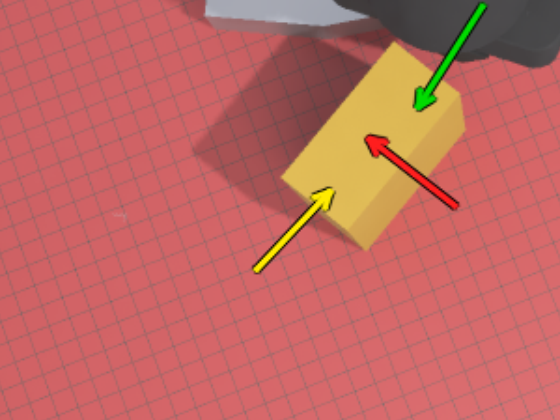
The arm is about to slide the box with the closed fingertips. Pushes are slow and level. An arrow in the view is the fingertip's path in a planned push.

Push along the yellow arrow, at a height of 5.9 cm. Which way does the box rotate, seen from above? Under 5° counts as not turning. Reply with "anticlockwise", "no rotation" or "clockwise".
no rotation
